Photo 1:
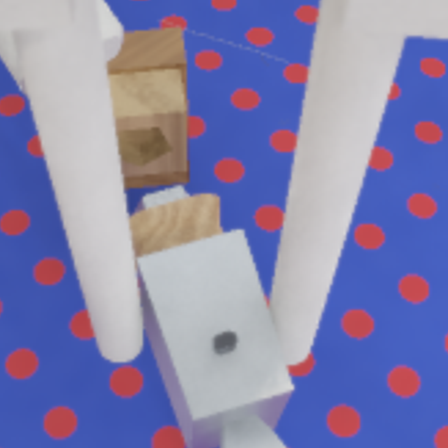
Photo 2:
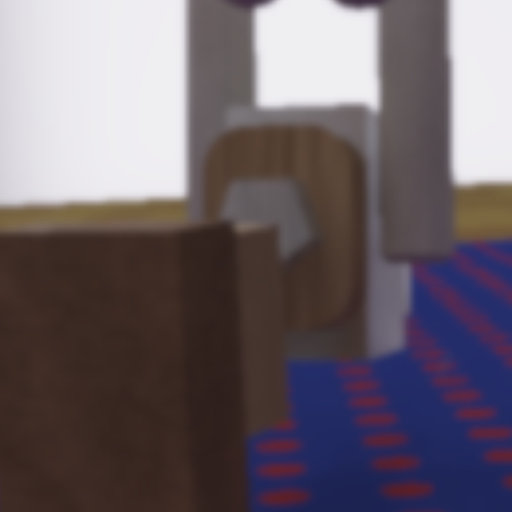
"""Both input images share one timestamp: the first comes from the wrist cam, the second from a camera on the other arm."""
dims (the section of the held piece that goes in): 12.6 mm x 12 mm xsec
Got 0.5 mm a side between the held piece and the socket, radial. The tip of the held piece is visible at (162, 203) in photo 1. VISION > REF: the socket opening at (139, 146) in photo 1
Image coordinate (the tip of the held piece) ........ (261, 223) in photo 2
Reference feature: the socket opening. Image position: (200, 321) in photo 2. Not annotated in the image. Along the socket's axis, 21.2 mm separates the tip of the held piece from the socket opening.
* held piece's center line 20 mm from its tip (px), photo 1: (194, 296)
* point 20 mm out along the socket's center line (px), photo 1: (147, 224)
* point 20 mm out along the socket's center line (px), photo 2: (285, 297)
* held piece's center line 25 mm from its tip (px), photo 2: (311, 235)
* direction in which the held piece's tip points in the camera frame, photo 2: [-0.25, -0.08, -0.96]
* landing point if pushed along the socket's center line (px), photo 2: (169, 240)
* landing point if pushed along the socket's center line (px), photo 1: (153, 119)
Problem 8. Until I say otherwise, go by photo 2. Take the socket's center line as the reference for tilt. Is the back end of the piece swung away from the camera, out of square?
Yes
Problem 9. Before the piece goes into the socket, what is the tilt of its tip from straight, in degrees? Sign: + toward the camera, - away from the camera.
+13°
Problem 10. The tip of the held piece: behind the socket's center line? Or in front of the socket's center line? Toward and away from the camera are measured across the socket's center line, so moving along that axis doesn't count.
behind
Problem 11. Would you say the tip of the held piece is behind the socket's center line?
yes
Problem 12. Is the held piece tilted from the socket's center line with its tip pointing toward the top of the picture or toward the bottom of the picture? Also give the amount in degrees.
6° up
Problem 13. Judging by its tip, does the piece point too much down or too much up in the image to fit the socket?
up
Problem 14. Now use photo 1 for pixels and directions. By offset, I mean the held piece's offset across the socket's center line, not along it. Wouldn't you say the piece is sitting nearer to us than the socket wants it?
Yes
